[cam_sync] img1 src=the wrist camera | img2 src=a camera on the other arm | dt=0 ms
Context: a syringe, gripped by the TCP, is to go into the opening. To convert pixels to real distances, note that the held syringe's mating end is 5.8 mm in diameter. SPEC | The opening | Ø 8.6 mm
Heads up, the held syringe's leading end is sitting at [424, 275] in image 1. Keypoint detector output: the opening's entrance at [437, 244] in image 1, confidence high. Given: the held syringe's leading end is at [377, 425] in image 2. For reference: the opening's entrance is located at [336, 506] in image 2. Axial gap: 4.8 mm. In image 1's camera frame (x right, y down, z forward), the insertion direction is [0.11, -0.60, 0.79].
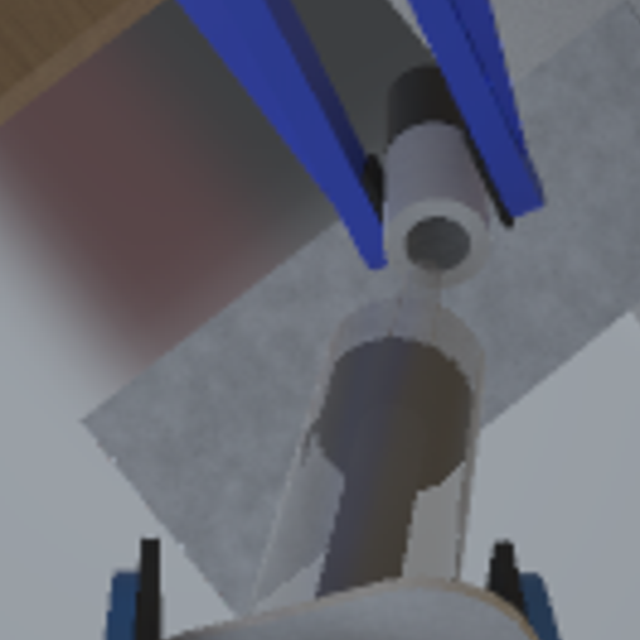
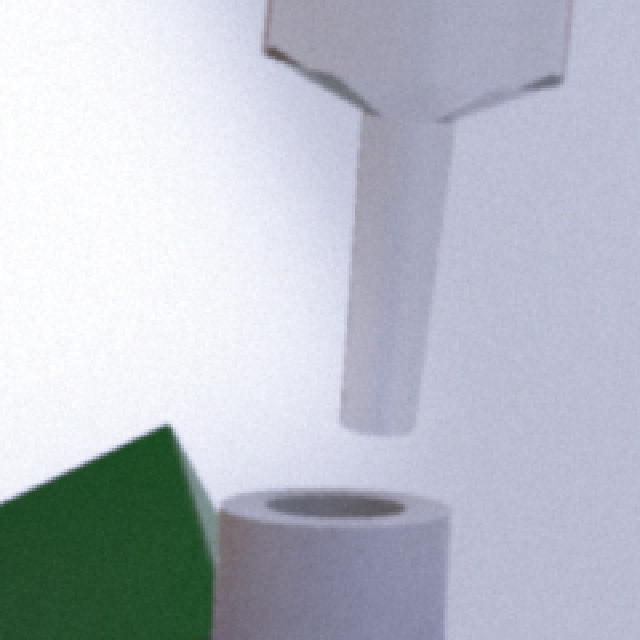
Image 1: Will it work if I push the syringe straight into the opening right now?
No. Tilt the syringe's back end 5.9 deg right and 6.7 deg away from the camera, pivoting on its tip. Shift the syringe 1.8 mm right and 1.4 mm toward the camera. Then push it straight in.
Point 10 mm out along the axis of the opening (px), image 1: [439, 289]
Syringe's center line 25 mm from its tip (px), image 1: [403, 379]
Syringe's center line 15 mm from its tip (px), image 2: [402, 184]
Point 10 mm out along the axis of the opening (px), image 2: [344, 340]
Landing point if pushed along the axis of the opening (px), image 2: [373, 505]
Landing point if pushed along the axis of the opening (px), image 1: [423, 254]
